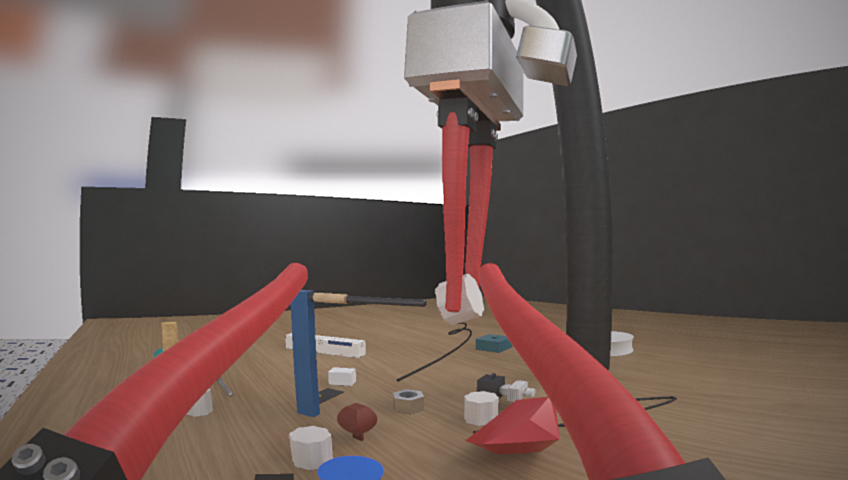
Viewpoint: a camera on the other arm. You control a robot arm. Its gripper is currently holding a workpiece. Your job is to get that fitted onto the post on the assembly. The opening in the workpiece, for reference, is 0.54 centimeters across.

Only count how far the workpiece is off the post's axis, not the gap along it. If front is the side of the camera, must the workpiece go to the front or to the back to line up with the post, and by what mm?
To the back, 21 mm.
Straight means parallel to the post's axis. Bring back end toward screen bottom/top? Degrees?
Toward screen bottom, 19°
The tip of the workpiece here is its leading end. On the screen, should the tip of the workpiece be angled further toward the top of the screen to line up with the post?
Yes
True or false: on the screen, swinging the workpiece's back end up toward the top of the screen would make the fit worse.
True
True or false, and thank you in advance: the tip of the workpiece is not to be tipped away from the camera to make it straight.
True
